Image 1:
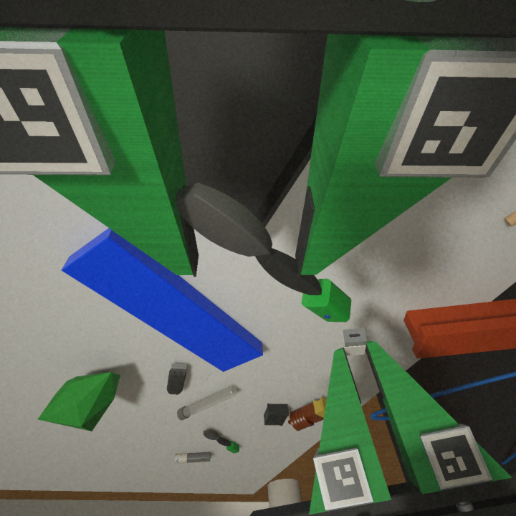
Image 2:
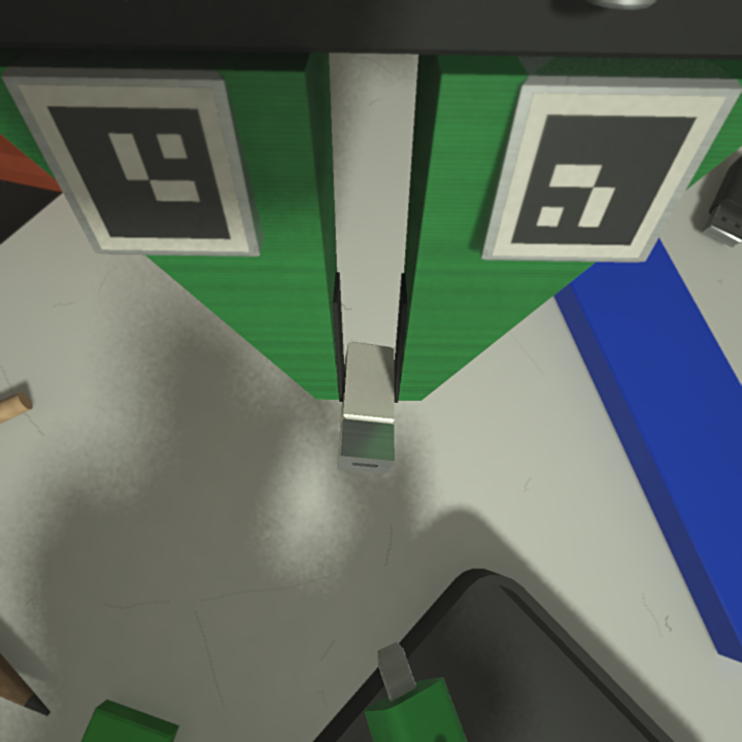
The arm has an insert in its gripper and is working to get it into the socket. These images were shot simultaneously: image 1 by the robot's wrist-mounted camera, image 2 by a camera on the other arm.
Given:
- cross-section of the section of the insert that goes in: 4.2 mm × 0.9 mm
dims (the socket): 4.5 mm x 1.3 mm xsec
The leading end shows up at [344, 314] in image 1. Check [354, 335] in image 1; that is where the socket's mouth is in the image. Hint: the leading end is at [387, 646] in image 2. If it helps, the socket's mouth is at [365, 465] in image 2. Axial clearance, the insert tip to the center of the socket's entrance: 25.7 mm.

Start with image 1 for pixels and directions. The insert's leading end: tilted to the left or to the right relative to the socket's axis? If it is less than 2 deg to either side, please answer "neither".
Right

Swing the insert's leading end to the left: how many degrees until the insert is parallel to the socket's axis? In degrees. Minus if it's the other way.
22.8

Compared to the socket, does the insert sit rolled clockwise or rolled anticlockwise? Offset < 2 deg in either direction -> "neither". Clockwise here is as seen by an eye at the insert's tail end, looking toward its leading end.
Clockwise

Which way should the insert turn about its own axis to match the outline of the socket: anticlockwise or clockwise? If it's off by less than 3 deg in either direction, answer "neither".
Anticlockwise

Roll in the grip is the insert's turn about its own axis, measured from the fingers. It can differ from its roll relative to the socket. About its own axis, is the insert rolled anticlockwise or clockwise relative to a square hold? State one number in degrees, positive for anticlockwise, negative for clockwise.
-15.9

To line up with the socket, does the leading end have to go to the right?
Yes

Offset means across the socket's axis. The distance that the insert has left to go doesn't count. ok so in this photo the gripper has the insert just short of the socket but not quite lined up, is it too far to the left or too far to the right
too far to the left

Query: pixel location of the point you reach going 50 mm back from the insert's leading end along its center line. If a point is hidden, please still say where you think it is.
[260, 250]

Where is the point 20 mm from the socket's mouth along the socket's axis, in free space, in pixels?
[355, 319]

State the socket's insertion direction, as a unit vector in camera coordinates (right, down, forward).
[0.23, 0.49, 0.84]

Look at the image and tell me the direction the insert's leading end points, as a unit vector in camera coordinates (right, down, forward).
[0.59, 0.43, 0.68]

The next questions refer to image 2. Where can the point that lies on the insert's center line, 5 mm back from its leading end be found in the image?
[401, 687]

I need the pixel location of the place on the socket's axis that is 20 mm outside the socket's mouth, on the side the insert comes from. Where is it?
[360, 597]

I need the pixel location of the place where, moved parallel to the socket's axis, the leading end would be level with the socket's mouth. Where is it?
[388, 467]

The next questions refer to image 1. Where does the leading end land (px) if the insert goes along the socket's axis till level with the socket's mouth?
[344, 335]
